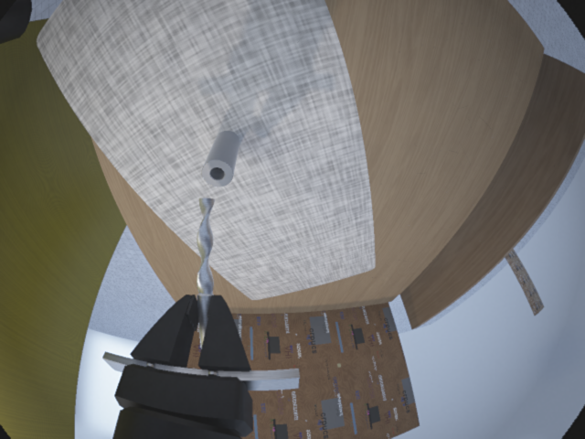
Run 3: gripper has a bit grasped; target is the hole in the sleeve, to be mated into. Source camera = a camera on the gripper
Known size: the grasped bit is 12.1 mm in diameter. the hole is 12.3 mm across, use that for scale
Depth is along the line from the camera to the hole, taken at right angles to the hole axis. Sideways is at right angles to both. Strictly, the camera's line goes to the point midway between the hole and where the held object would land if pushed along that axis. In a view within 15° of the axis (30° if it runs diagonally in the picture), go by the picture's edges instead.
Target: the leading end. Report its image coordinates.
[206, 199]

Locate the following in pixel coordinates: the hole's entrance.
[217, 174]

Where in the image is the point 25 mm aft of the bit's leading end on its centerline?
[205, 232]

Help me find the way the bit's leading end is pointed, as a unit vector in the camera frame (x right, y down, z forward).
[-0.04, -0.98, 0.21]

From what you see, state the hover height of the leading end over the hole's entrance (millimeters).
29.7

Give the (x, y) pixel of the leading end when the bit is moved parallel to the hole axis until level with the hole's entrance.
[213, 176]

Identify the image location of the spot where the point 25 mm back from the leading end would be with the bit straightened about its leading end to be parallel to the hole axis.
[200, 223]

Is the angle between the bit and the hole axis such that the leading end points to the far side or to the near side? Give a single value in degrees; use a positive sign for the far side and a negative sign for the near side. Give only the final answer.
-31

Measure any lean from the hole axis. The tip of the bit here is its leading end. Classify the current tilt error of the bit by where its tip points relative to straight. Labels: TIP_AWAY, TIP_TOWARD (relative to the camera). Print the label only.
TIP_TOWARD

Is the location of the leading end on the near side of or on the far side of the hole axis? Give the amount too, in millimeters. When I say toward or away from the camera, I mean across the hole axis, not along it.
3.4 mm to the far side

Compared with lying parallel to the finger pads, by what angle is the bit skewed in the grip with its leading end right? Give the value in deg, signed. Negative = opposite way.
2

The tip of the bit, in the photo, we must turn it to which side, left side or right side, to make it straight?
right

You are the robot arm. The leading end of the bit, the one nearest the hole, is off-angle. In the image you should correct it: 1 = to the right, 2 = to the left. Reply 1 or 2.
1

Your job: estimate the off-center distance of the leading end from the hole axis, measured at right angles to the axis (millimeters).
4.1
